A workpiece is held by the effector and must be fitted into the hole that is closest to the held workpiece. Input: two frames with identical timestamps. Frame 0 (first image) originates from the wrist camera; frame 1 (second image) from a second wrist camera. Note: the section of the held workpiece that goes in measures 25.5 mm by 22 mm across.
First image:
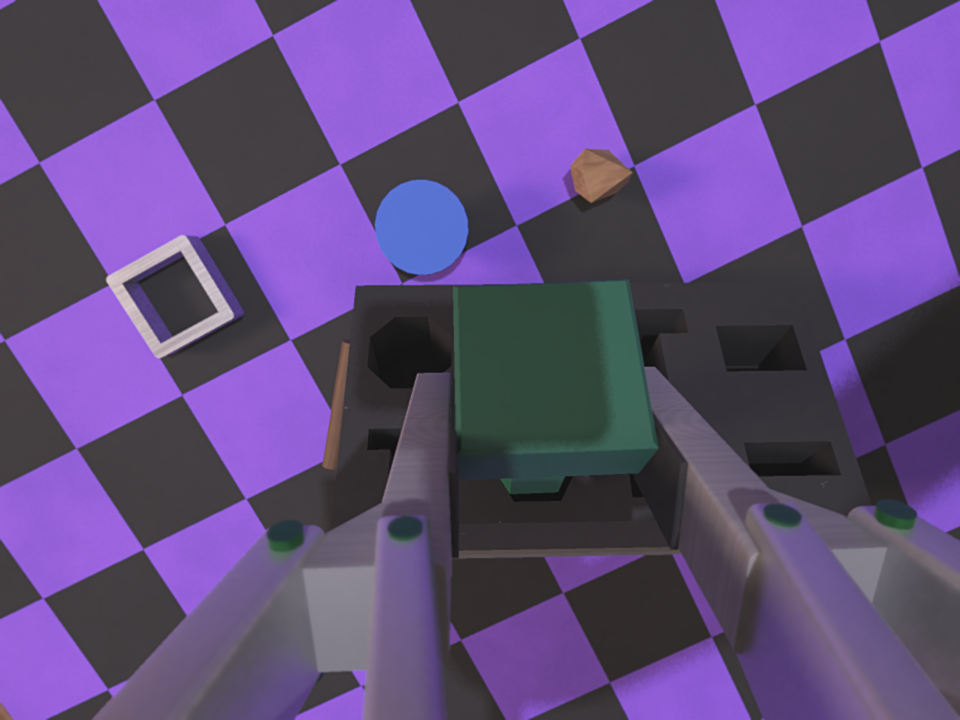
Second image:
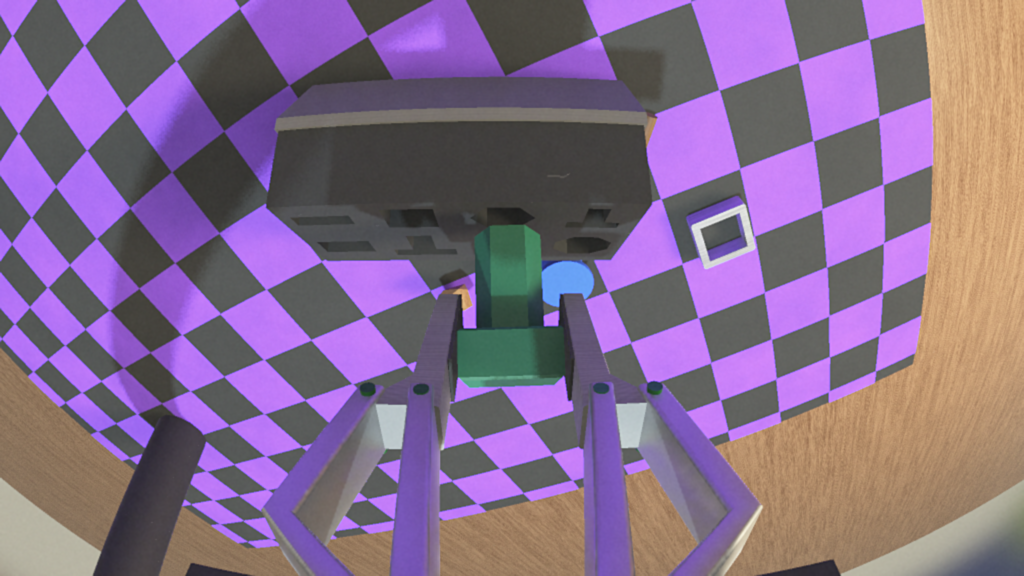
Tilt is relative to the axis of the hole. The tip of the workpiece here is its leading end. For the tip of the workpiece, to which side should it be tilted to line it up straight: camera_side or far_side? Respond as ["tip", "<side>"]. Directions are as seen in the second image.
["tip", "camera_side"]
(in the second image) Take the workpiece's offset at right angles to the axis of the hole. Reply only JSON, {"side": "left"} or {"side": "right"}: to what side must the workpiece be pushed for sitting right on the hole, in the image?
{"side": "left"}
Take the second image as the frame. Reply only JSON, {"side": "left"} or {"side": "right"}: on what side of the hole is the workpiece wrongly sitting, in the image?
{"side": "right"}
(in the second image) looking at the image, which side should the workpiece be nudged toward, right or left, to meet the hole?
left
